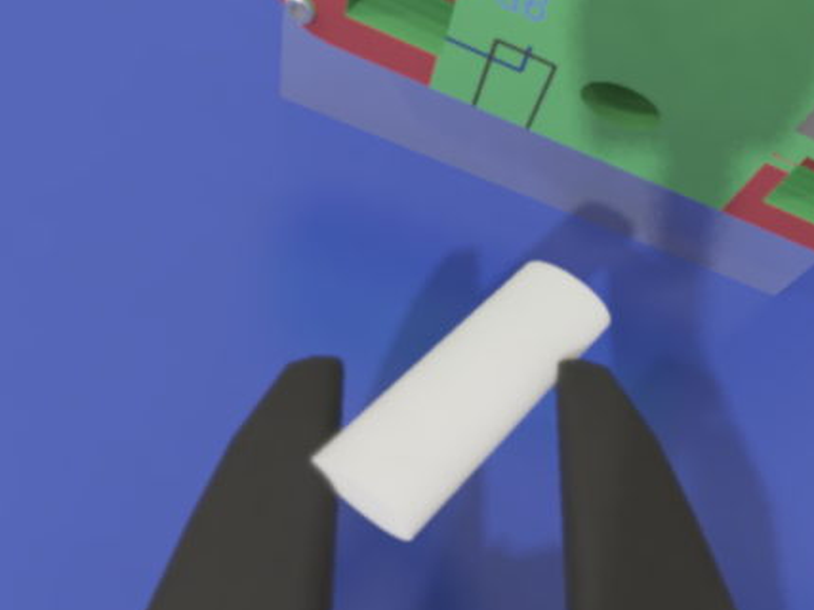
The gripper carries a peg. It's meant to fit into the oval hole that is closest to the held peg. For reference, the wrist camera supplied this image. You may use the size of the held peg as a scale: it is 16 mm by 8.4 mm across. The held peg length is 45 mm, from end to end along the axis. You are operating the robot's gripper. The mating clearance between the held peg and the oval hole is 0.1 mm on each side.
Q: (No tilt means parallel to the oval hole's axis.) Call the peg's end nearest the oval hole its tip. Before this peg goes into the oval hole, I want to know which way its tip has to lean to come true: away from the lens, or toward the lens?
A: Toward the lens

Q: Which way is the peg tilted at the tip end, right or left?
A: Right

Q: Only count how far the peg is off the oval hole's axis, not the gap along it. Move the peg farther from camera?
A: Yes

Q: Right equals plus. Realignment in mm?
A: 3 mm

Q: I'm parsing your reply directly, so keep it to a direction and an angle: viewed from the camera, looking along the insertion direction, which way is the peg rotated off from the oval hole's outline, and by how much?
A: counterclockwise 13°

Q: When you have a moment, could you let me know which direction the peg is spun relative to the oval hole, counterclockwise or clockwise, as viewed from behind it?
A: Counterclockwise

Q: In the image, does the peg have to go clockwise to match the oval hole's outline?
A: Yes.
